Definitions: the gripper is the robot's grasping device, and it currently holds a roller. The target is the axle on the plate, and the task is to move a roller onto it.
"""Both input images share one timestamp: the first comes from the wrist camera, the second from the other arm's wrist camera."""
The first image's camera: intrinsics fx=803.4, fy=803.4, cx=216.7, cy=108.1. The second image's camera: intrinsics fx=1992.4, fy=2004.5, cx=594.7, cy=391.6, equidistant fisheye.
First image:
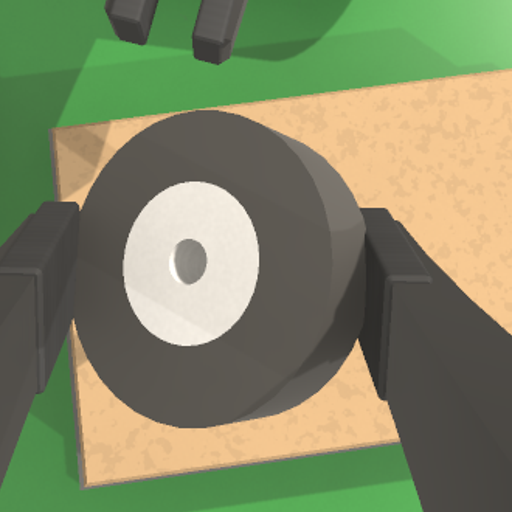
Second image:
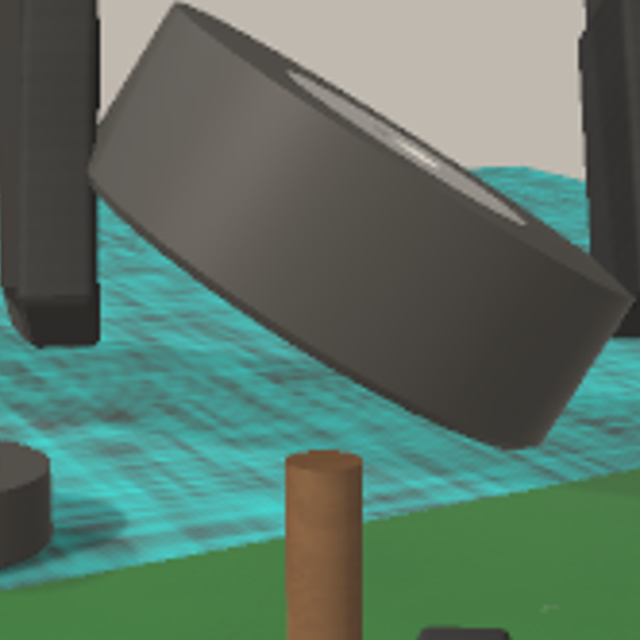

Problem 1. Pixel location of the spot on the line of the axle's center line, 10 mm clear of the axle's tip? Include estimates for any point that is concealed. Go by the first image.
(236, 223)

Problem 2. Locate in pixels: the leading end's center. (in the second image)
(308, 303)

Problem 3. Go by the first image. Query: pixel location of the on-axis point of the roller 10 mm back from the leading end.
(202, 263)

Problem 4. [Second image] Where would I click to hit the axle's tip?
(323, 460)

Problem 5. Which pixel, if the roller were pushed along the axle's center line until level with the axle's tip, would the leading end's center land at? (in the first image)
(237, 270)

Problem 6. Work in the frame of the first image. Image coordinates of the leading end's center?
(239, 268)

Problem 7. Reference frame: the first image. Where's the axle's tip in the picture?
(234, 229)

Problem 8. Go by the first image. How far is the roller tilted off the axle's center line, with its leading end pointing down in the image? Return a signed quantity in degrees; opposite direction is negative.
2

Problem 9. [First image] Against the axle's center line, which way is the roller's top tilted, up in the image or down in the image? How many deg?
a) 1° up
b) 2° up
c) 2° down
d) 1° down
b

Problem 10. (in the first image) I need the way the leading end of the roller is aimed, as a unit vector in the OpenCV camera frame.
[0.52, 0.23, 0.82]

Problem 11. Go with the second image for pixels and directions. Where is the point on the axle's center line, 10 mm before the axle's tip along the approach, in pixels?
(324, 324)

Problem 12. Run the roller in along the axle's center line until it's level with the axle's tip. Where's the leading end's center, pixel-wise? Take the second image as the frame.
(308, 437)

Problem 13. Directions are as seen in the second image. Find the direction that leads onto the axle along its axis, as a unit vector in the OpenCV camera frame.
[-0.04, 0.97, 0.23]

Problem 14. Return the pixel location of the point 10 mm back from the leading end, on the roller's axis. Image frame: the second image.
(380, 189)

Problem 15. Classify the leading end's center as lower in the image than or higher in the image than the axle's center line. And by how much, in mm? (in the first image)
6.4 mm lower

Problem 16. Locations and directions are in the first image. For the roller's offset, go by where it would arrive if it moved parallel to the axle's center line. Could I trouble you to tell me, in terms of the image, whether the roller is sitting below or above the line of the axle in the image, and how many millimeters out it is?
Below, 6.4 mm
